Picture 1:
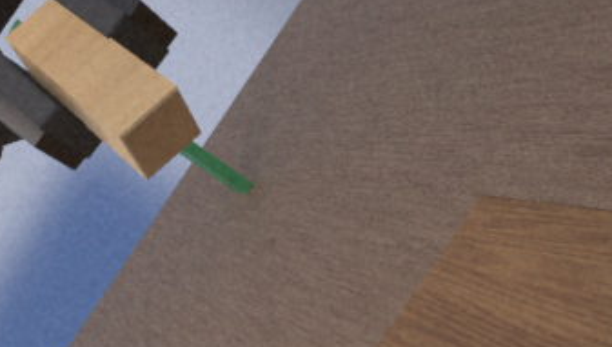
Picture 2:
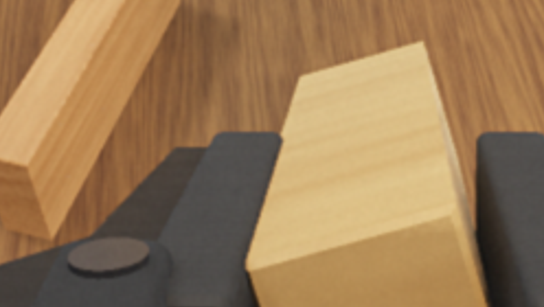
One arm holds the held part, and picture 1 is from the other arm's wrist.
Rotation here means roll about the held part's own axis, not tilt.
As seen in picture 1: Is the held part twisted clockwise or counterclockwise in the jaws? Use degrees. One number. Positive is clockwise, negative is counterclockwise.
16
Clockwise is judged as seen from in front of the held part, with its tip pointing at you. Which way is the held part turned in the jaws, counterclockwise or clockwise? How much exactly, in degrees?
16 degrees clockwise
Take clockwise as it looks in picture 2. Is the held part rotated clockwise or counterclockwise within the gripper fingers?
Counterclockwise
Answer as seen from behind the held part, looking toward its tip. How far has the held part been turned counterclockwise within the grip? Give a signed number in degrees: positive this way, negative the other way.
16
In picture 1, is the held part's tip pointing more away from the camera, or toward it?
Toward
